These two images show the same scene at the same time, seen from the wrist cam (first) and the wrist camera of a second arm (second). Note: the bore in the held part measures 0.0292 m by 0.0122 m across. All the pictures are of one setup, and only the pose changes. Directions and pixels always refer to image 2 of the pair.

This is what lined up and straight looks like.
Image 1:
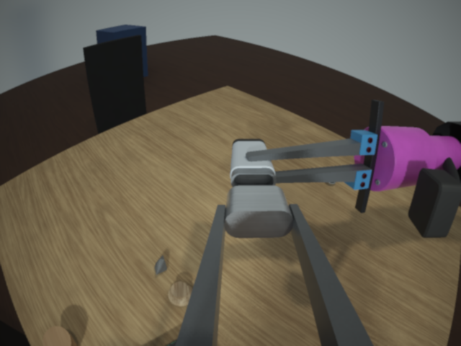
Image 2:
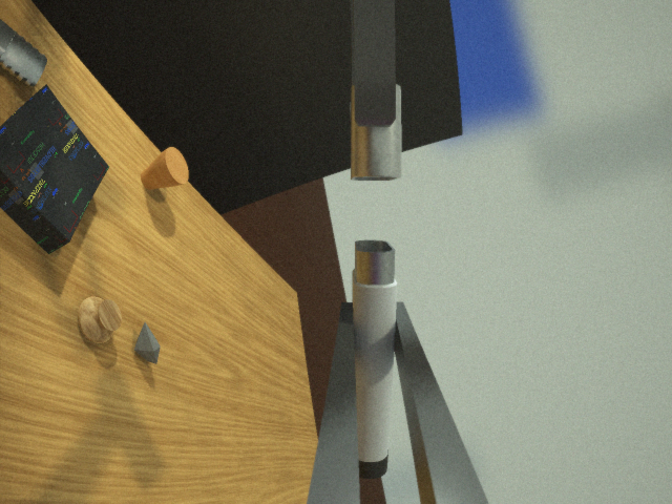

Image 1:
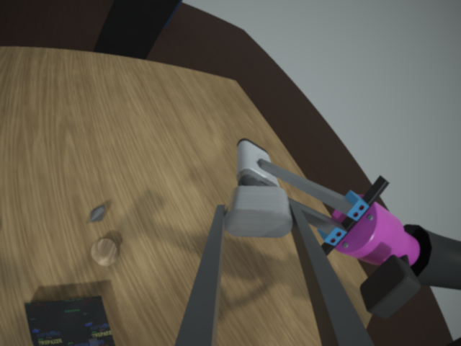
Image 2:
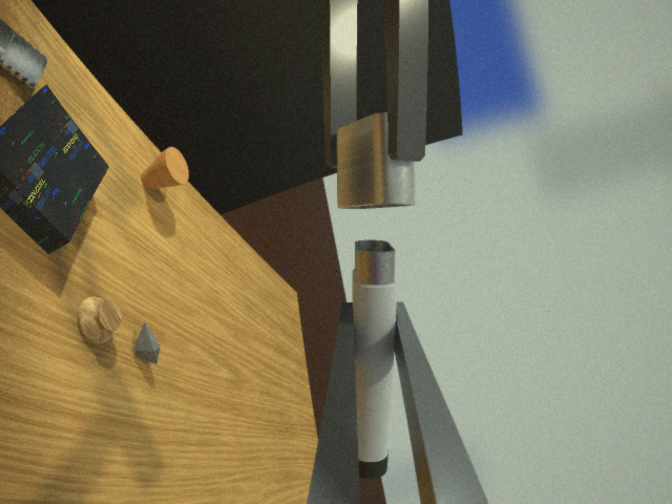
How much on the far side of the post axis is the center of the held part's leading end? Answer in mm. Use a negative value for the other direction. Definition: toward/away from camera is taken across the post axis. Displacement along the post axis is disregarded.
2
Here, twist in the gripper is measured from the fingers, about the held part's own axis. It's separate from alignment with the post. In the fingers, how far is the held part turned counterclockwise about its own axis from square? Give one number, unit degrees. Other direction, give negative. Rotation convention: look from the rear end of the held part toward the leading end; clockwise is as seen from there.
0
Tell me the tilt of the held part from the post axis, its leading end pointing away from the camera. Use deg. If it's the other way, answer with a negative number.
-5
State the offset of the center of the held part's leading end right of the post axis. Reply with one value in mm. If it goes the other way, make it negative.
0

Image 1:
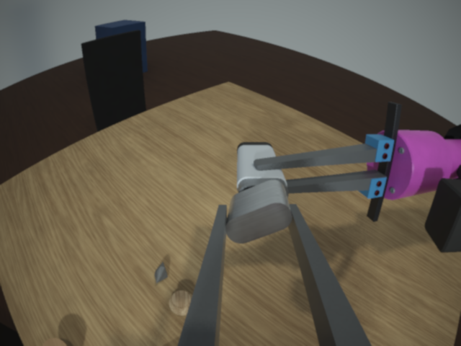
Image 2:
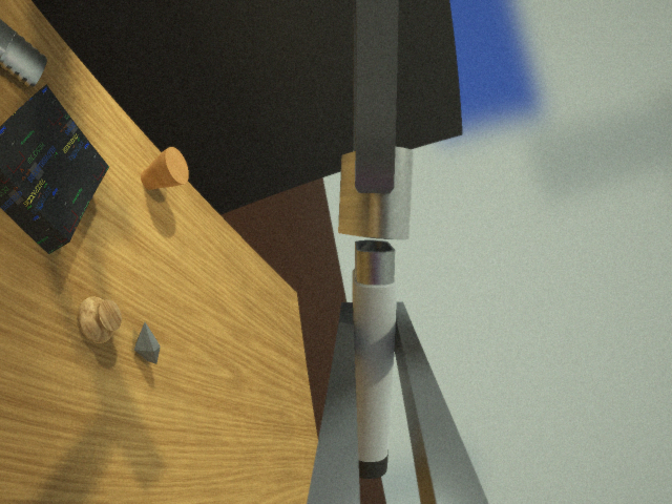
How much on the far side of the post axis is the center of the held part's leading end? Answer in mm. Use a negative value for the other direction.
3
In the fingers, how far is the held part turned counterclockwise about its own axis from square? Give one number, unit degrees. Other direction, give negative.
25
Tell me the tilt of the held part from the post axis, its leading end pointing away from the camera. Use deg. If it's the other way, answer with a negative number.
-3
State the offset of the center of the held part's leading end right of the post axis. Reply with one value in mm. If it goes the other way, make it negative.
-1

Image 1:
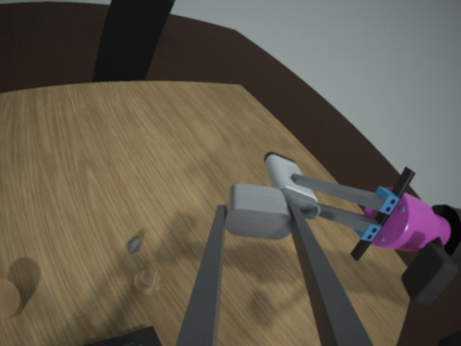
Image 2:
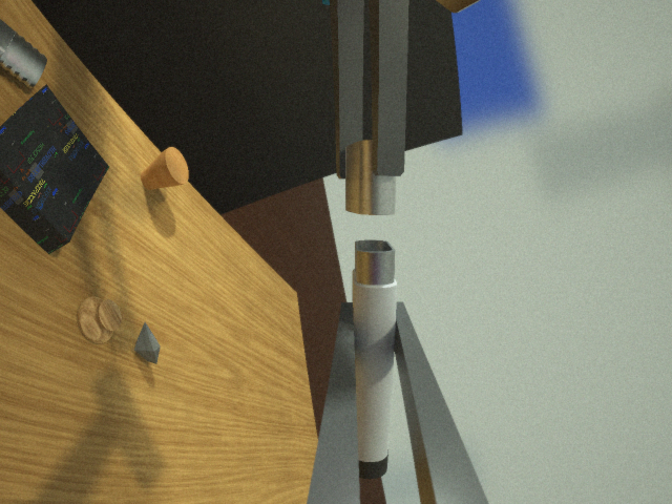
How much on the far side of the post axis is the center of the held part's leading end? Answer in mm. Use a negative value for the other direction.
31
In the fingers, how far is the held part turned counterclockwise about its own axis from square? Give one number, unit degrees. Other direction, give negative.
-9
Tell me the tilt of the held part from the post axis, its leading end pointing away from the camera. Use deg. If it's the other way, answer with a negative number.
1
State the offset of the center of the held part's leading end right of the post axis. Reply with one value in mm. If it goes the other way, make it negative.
-2

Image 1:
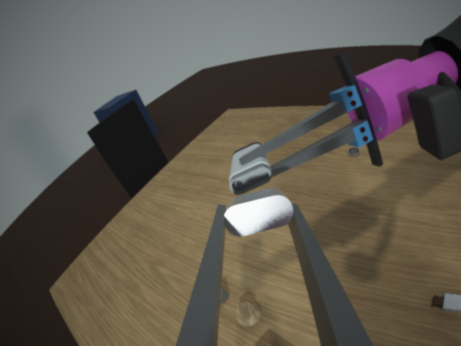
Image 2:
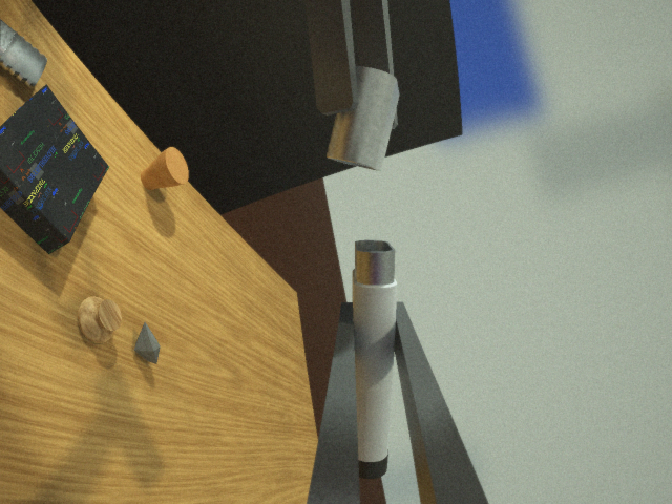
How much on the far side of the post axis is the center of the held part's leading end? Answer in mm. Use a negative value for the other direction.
-1
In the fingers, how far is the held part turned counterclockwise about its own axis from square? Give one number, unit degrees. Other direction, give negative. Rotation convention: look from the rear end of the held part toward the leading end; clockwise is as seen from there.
14
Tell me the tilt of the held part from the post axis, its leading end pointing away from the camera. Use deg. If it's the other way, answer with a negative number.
3
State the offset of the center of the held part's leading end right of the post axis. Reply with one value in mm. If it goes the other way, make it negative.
-6

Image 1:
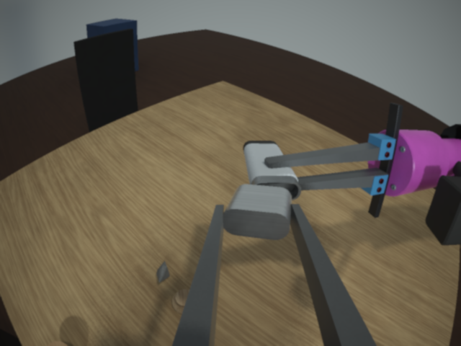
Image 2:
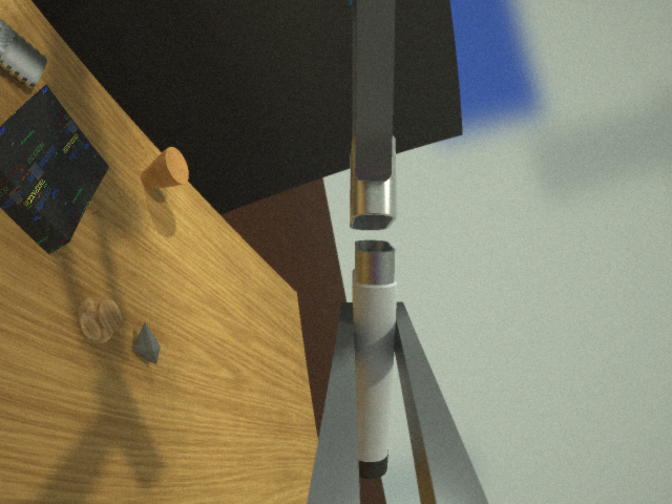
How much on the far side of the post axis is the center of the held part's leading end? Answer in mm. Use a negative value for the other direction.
9
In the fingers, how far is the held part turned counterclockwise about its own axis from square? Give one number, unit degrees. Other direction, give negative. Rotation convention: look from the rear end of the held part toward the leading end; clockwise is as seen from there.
0
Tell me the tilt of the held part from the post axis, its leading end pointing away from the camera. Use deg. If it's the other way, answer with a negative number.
-15
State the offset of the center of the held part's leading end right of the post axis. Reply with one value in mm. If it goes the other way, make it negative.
-1
